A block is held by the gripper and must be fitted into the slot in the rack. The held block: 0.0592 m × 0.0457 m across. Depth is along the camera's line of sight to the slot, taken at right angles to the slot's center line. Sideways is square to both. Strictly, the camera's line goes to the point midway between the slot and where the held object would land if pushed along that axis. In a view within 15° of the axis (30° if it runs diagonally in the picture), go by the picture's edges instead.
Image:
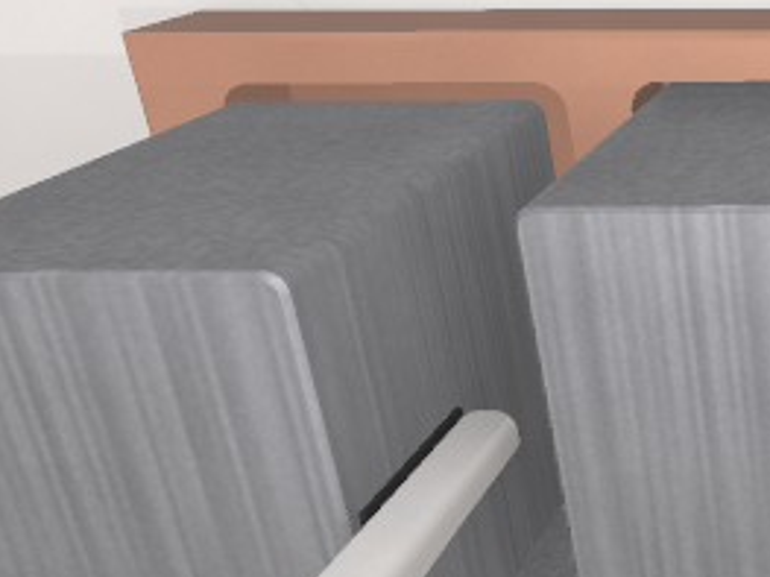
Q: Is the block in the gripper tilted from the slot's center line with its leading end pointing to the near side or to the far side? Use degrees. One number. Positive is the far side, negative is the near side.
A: -0.1
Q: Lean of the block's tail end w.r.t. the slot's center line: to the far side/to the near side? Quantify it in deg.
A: Far side, 0.1°
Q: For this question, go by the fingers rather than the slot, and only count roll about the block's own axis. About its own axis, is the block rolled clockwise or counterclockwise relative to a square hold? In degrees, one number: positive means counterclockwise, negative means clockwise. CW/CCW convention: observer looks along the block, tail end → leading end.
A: 0.0
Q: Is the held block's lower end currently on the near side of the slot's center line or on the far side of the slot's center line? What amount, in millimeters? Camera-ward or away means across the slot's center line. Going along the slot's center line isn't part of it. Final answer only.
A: Far side, 0.1 mm
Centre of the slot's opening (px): (432, 284)
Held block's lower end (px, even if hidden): (425, 288)
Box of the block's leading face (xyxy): [232, 103, 597, 453]
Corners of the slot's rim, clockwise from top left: (216, 83), (563, 82), (621, 461), (316, 463)
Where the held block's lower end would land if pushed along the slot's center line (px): (431, 284)
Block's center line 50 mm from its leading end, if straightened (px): (222, 460)
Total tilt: 0.1°
